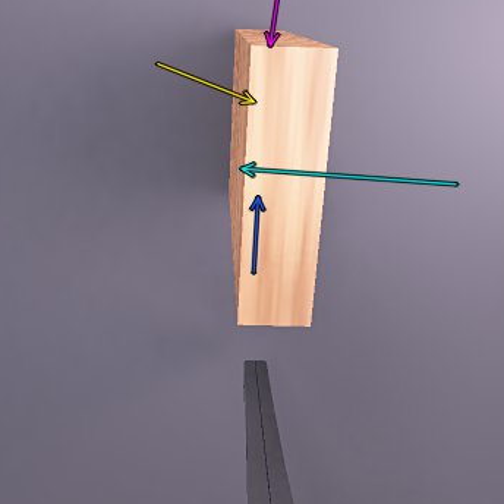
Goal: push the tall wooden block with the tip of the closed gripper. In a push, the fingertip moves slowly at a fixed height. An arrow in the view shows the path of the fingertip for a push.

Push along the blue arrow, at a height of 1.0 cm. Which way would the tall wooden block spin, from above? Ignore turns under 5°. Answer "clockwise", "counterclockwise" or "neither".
neither
